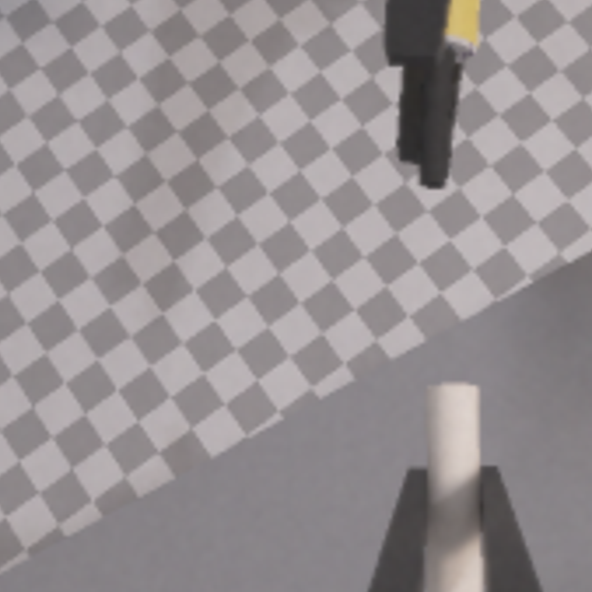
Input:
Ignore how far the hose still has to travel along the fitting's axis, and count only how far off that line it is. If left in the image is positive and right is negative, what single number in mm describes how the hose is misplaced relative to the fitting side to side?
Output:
-4 mm

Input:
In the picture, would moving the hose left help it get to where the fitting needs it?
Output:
Yes

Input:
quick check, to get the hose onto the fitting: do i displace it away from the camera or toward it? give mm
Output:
toward the camera, 10 mm

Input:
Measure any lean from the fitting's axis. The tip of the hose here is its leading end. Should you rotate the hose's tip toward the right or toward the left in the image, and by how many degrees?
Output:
Toward the right, 3°

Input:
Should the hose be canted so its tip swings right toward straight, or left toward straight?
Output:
Right
